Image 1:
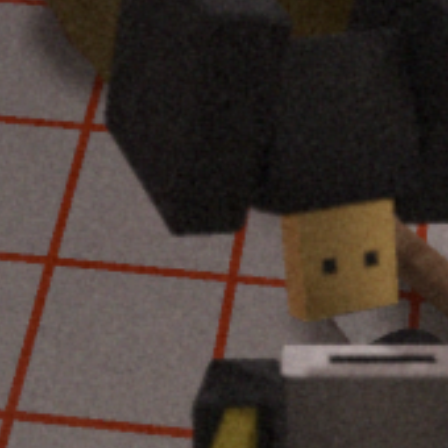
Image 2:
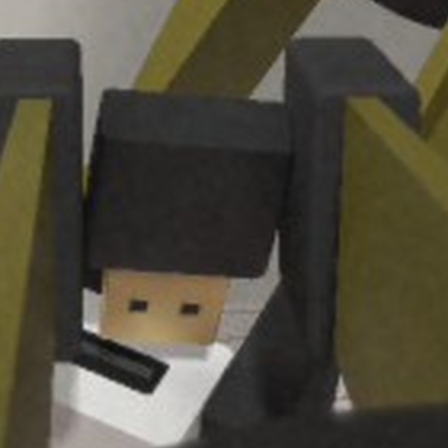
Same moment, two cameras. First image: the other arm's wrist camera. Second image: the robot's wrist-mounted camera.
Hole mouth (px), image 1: (382, 359)
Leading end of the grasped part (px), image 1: (344, 310)
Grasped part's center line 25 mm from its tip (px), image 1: (327, 78)
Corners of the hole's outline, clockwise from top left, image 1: (327, 354), (434, 354), (438, 364), (328, 364)
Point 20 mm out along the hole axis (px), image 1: (385, 182)
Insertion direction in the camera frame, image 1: [0.00, 0.95, 0.31]
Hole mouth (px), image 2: (109, 359)
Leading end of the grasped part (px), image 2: (156, 327)
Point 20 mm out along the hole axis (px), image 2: (113, 229)
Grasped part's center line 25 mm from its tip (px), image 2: (191, 154)
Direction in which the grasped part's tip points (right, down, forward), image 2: [-0.11, 0.71, 0.70]
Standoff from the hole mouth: 0.6 cm
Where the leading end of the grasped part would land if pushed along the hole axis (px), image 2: (153, 363)
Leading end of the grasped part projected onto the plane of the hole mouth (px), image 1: (343, 362)

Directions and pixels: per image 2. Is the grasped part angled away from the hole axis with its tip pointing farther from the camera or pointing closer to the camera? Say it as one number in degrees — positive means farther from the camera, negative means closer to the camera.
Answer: 0.0

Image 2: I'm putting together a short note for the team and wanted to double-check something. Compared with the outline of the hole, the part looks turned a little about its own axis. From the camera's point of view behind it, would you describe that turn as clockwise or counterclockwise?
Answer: Counterclockwise

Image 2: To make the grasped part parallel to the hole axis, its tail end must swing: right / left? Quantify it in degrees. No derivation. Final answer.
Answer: Left, 5.1°

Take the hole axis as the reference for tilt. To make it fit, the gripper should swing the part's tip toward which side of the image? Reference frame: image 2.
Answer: Right

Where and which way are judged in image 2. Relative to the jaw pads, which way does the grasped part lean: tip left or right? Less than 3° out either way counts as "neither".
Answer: Left

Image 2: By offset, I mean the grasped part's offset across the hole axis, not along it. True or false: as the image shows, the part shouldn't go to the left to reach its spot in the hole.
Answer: False
